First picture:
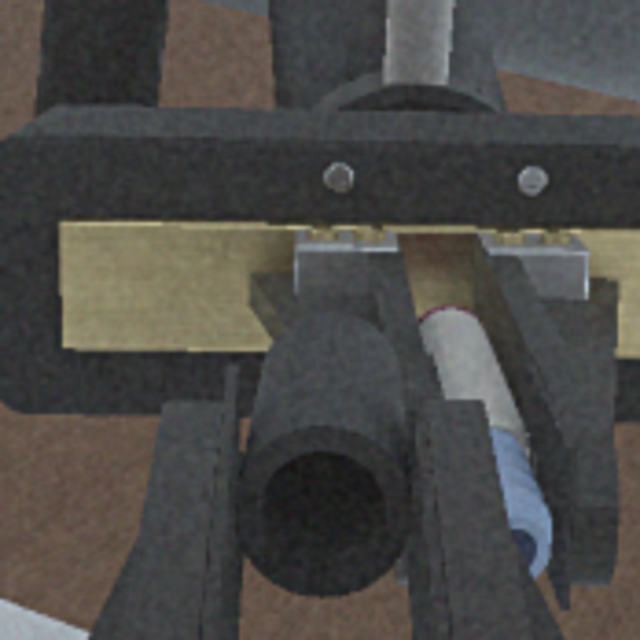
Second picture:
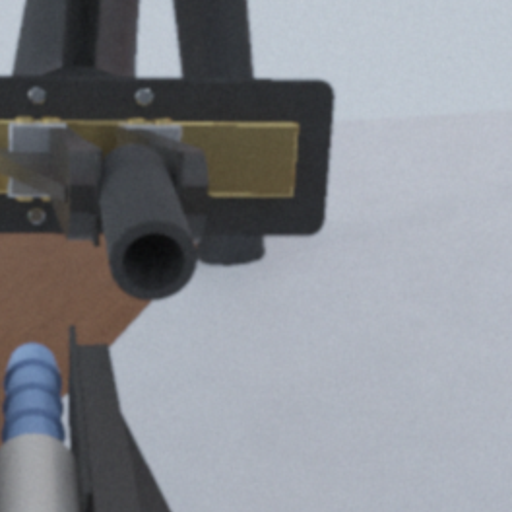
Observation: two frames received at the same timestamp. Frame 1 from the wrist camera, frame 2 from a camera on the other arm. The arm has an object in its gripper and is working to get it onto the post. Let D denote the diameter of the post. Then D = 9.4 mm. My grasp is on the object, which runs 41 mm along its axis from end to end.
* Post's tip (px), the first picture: (514, 550)
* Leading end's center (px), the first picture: (331, 378)
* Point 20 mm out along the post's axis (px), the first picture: (538, 627)
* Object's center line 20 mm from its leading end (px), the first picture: (327, 435)
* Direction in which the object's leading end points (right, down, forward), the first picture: [0.01, -0.21, 0.98]
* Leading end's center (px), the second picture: (153, 261)
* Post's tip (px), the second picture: (32, 363)
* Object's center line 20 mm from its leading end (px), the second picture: (141, 216)
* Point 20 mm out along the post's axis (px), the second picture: (31, 308)
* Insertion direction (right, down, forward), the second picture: [0.01, 0.44, -0.90]
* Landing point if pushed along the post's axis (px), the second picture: (153, 262)
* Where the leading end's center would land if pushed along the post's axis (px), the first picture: (331, 378)
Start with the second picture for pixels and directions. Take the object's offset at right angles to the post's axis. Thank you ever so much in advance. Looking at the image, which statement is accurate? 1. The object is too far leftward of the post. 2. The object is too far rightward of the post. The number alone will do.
2
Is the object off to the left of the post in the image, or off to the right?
It's off to the right.
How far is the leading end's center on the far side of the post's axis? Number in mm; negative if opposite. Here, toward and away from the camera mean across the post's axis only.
-14.9
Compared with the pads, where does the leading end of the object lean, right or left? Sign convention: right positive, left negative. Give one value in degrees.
-1
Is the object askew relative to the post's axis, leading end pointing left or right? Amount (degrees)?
Left, 1°
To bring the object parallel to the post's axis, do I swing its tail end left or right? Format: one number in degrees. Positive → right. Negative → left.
-1
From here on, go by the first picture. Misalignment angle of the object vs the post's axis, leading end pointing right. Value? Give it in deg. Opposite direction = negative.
1
